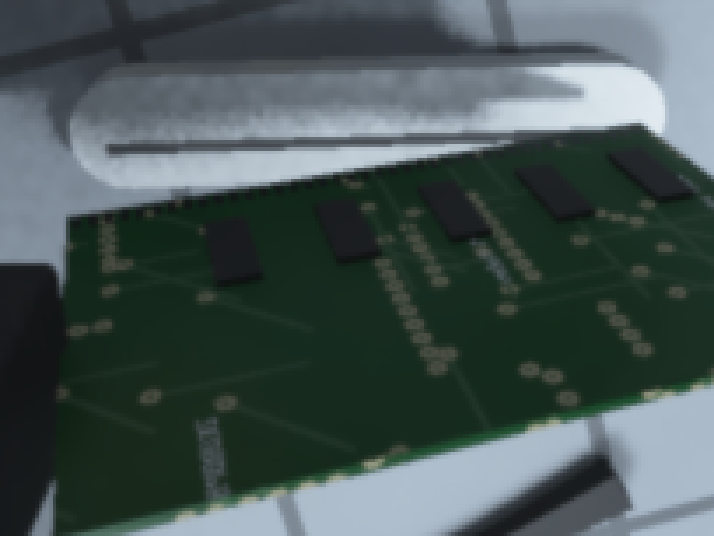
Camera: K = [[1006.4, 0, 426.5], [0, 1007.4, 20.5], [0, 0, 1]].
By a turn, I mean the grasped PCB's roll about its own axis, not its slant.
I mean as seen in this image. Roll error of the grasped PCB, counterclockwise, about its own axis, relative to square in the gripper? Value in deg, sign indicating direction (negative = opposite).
+2
